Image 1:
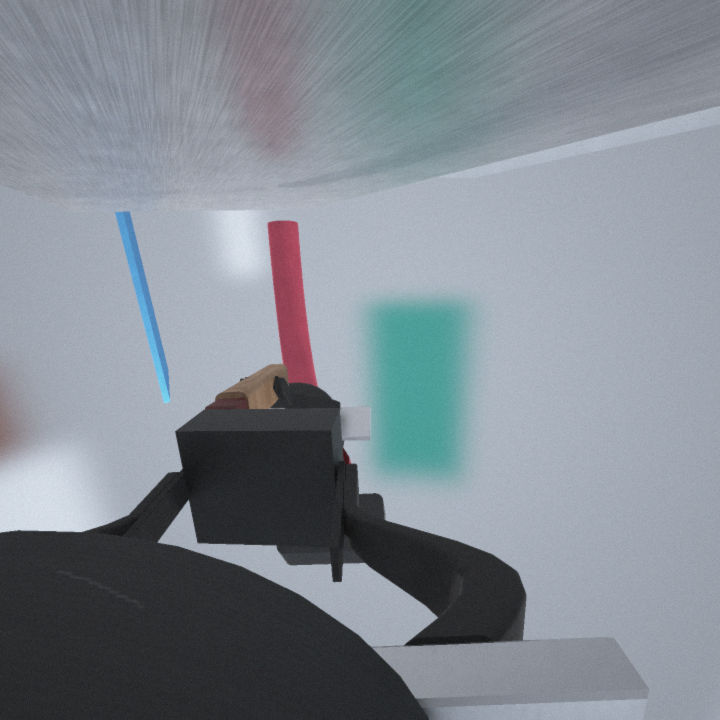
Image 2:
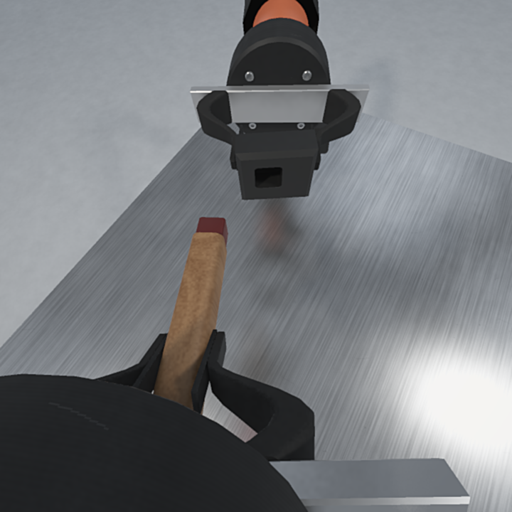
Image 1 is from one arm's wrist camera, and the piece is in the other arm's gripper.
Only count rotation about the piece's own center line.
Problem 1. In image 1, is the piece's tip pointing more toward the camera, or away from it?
toward
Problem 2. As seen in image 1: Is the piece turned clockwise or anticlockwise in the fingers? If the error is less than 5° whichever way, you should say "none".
none
